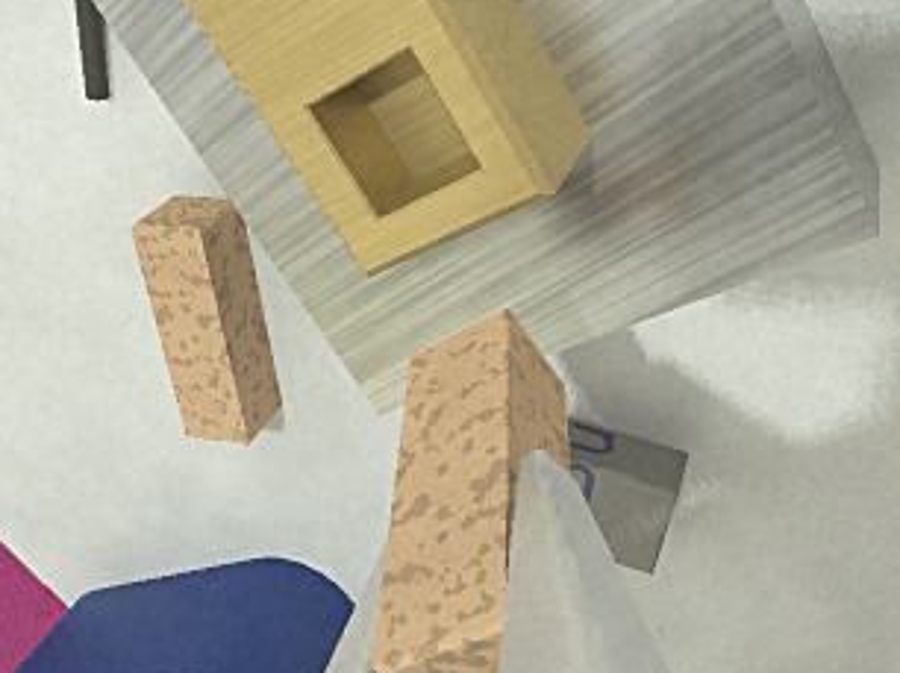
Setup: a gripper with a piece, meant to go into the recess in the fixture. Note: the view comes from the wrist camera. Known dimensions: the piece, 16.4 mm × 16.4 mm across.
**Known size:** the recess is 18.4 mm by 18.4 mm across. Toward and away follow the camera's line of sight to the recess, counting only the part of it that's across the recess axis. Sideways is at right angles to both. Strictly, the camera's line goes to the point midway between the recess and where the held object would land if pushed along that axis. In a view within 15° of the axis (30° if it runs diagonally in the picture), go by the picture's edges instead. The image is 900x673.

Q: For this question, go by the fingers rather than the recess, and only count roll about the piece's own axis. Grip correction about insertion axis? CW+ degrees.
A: -8°

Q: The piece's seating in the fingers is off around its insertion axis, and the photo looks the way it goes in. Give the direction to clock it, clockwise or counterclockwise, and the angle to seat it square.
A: counterclockwise, 8°

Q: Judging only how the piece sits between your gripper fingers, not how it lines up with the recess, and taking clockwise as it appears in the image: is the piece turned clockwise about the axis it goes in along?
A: Yes

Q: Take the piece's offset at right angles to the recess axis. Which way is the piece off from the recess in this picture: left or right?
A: right

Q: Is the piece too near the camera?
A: No

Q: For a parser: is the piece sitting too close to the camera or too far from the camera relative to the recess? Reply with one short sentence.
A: It is too far from the camera.

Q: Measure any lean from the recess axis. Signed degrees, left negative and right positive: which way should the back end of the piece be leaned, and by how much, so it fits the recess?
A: -17°

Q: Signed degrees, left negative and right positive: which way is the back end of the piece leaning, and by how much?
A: +17°

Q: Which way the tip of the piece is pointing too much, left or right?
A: It points too much to the left.
